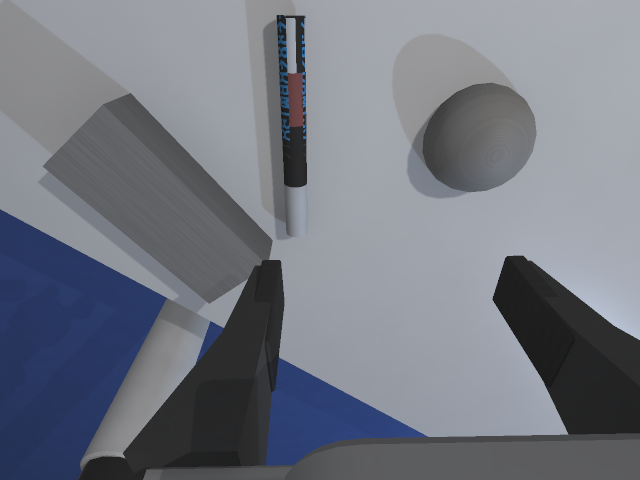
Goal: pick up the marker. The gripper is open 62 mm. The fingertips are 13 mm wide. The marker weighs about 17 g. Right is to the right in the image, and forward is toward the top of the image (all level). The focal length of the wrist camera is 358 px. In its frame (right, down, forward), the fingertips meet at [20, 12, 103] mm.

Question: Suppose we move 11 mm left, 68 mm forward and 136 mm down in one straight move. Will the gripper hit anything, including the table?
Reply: No

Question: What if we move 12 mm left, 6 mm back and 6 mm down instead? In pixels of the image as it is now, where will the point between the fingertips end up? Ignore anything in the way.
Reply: [345, 283]

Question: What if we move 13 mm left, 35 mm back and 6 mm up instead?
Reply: [341, 376]

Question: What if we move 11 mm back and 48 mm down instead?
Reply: [367, 229]

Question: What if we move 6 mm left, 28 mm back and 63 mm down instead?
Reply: [349, 243]

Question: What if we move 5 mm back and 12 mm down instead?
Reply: [382, 268]

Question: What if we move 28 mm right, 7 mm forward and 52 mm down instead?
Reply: [439, 184]

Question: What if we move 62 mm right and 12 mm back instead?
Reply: [588, 309]
